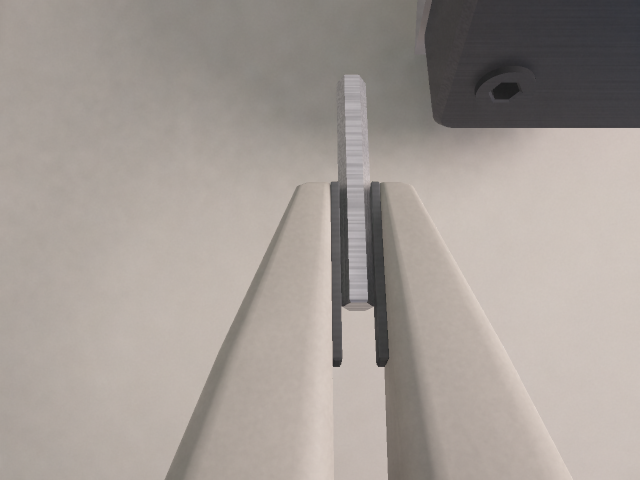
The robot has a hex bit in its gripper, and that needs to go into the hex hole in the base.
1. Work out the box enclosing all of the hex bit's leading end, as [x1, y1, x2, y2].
[337, 73, 364, 90]
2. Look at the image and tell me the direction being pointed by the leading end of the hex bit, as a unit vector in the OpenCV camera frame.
[0.00, -0.90, 0.44]
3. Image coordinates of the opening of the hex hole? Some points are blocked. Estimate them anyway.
x=505, y=92
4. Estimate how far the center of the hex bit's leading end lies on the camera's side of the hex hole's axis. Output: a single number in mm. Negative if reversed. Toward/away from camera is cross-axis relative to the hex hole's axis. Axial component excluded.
16.1
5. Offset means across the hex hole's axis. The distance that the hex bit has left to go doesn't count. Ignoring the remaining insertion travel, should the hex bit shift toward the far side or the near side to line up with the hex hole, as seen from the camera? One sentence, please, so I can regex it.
It should shift toward the far side.
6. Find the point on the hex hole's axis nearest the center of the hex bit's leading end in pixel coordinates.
x=509, y=112
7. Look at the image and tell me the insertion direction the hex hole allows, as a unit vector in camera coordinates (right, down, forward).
[0.00, -0.90, 0.44]
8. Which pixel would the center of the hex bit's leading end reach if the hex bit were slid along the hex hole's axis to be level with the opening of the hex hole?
x=350, y=62
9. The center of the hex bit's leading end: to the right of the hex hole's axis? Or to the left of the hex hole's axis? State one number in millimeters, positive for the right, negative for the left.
-28.4
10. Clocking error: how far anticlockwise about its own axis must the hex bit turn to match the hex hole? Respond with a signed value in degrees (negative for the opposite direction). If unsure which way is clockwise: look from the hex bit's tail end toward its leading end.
0
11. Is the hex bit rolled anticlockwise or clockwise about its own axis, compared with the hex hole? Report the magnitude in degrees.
0 degrees
